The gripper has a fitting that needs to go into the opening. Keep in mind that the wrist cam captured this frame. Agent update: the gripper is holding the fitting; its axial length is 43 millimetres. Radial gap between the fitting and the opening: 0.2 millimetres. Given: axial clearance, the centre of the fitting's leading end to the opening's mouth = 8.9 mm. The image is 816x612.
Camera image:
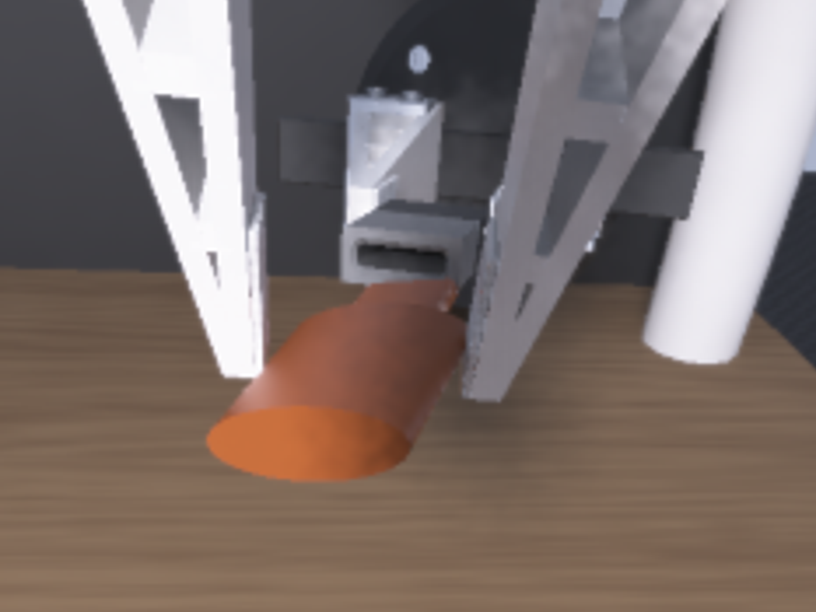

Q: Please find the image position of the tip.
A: [412, 290]
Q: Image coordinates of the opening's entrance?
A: [400, 260]
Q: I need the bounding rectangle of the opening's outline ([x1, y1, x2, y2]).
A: [355, 244, 446, 275]
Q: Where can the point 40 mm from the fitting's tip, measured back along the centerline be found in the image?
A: [313, 433]
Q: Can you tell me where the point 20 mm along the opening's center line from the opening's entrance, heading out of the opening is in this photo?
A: [367, 288]
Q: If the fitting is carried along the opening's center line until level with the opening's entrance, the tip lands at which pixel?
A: [424, 278]
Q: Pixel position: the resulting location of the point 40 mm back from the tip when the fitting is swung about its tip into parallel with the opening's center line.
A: [336, 368]
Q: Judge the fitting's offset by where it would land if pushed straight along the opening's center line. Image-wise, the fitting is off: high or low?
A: Low
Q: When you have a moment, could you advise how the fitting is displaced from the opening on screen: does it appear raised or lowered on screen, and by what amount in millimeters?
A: Lowered, 2.1 mm
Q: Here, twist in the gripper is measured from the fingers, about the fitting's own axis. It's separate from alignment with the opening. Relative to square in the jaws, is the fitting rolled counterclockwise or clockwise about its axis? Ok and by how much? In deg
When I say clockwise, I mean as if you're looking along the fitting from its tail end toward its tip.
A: Counterclockwise, 14°
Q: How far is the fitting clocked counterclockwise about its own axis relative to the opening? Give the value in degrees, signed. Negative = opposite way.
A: 10
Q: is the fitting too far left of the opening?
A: no
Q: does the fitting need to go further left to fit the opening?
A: yes
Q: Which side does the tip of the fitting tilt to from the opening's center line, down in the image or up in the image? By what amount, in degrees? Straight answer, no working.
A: Up, 10°
